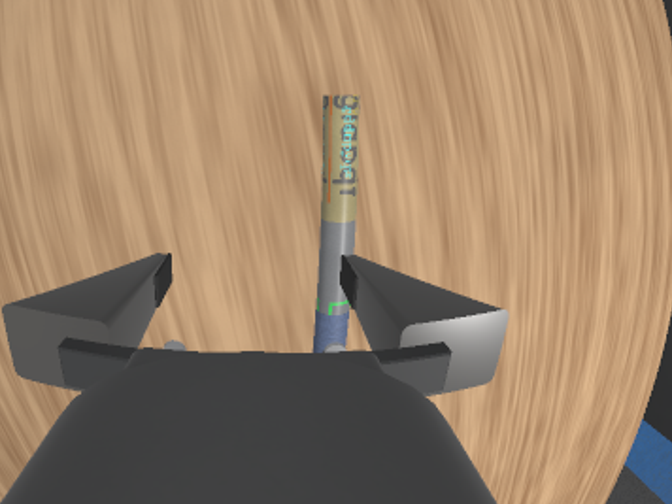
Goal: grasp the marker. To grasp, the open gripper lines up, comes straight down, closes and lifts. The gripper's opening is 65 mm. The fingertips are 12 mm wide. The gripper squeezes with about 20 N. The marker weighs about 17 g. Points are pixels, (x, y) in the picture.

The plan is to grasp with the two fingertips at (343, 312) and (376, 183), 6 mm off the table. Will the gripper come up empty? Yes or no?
Yes
